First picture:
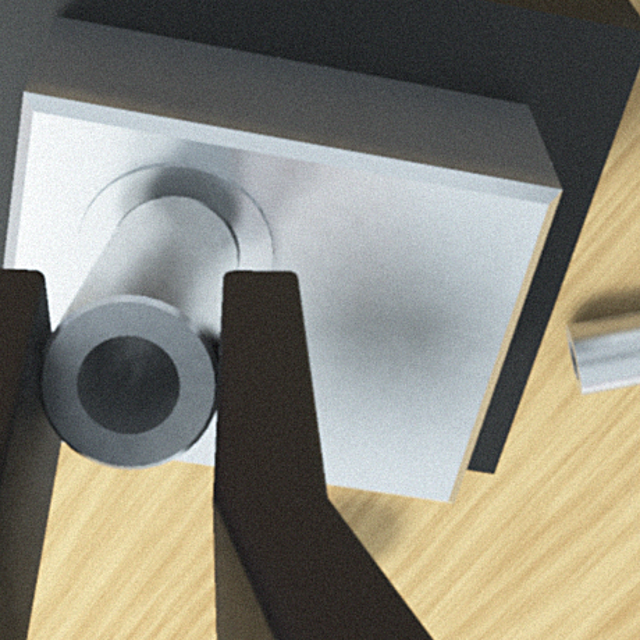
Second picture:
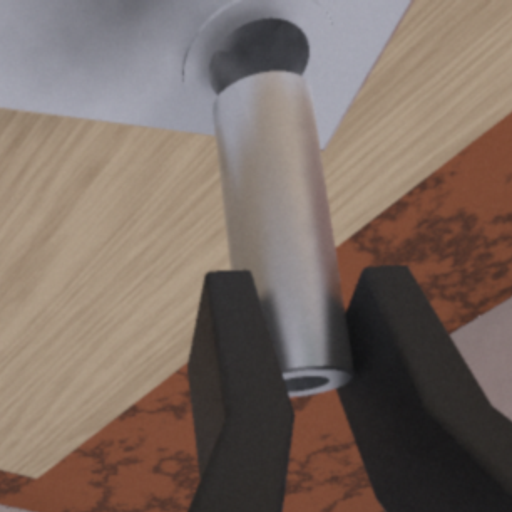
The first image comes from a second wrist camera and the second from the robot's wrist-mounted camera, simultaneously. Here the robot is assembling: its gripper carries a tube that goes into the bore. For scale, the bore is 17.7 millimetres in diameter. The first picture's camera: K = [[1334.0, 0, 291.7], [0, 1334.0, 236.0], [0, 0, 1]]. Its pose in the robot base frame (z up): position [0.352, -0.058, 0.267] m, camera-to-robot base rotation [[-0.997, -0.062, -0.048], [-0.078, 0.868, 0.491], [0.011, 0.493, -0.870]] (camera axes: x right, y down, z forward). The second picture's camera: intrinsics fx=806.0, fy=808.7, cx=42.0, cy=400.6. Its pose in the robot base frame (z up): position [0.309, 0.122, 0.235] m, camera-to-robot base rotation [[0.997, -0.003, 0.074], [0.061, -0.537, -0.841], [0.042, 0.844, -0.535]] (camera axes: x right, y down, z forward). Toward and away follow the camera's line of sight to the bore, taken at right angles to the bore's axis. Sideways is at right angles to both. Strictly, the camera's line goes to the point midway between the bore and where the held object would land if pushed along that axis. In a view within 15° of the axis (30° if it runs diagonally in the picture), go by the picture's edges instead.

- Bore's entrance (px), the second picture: [258, 64]
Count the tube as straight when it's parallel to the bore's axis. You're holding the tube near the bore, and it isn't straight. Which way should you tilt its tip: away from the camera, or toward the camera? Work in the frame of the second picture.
away
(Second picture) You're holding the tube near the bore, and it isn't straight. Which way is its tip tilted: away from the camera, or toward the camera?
toward
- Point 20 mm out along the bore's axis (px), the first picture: [164, 335]
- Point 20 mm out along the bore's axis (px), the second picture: [281, 139]
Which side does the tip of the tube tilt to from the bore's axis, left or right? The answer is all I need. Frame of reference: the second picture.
Right
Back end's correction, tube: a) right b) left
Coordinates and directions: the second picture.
a
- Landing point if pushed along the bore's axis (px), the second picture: [254, 78]
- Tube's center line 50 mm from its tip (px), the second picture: [297, 374]
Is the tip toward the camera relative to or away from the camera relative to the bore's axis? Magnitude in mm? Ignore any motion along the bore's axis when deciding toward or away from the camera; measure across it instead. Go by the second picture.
Away, 2.5 mm
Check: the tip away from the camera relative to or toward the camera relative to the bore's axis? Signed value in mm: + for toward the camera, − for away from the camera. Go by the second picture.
-2.5
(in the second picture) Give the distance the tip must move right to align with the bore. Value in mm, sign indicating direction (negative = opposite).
1.4
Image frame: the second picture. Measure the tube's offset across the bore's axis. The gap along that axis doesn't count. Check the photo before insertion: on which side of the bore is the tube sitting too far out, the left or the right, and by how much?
The left, 1.4 mm
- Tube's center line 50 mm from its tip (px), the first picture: [130, 379]
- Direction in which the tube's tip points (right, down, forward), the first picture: [-0.01, -0.20, 0.98]
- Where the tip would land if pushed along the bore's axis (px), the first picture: [175, 235]
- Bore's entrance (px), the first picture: [175, 253]
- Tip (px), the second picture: [261, 102]
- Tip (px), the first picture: [172, 261]
